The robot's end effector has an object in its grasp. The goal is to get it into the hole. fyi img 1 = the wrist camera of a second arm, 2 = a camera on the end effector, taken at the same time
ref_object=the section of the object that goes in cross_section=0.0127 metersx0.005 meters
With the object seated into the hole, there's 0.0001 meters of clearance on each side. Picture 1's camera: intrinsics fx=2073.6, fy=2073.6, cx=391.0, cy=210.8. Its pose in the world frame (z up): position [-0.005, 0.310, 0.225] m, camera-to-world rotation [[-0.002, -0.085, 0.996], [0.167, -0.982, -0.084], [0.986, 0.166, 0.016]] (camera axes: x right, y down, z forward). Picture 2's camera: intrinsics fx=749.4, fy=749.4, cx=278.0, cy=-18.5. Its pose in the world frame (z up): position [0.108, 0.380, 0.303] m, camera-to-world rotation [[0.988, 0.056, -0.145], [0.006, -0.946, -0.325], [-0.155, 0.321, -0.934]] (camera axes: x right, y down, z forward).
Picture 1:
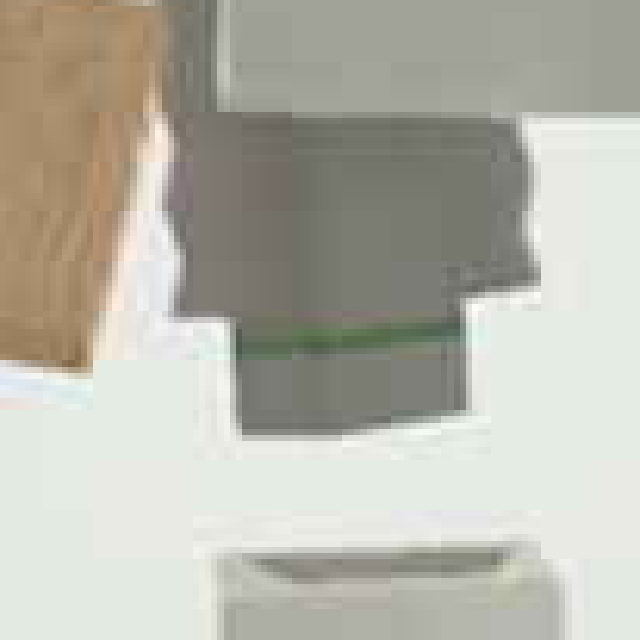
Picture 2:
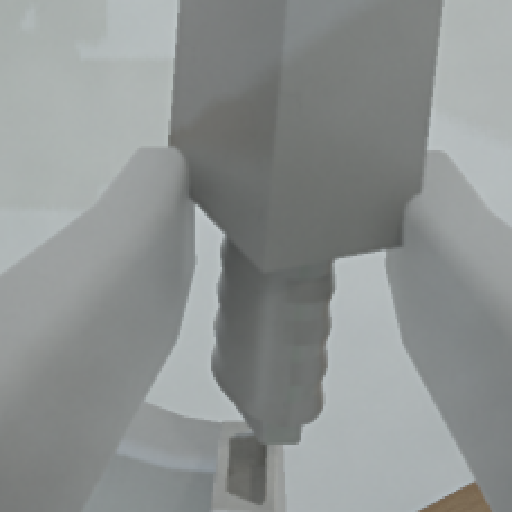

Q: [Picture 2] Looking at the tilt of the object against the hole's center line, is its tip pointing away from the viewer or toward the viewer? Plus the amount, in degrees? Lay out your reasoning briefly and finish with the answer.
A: Tip at (262, 418)
50 mm back along its center line: (295, 53)
If it were straight, that would be at (274, 56)
The difference has a component of 4.6 px away from the viewer
At about 2.0 px/mm, that's 4.6 / 2.0 = 2.3 mm
Its back end leans asin(2.3 / 50) = 3° that way, so its tip points toward the viewer
Final answer: toward, 3 degrees
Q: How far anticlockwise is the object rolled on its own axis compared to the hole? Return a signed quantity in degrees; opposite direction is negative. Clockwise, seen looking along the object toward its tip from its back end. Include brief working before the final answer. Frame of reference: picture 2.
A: Across its tip, its midline runs from (246, 422) to (277, 413)
Matched to the hole, that would run from (244, 416) to (279, 419)
So it's rolled about 30° anticlockwise
Final answer: 30
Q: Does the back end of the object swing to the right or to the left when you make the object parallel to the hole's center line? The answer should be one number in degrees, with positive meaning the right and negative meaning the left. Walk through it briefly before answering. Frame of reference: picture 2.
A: Tip at (262, 418)
50 mm back along its center line: (295, 53)
If it were straight, that would be at (274, 56)
The difference has a component of 21.5 px to the right
At about 7.94 px/mm, that's 21.5 / 7.94 = 2.7 mm
Its back end leans asin(2.7 / 50) = 3° that way, so its tip points to the left
Final answer: -3
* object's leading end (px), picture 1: (370, 422)
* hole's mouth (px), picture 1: (386, 564)
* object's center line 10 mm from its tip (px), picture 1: (356, 215)
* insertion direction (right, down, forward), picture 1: [0.01, 1.00, 0.09]
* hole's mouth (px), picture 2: (247, 463)
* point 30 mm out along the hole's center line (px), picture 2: (253, 256)
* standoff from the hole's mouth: 6.5 mm
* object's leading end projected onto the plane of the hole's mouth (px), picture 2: (260, 461)
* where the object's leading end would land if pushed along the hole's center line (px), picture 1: (372, 555)
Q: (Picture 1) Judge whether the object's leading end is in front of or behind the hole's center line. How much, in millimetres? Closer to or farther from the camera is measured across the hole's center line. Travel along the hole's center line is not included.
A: behind, 1.7 mm
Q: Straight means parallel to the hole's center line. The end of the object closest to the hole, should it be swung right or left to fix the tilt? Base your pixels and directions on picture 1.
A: It should be swung left.
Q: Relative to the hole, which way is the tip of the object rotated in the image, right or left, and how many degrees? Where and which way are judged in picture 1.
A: Right, 3 degrees
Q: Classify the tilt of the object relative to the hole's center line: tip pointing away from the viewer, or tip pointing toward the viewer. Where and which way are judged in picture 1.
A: toward
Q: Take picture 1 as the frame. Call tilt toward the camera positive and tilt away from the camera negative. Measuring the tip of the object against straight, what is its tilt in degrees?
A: +3°
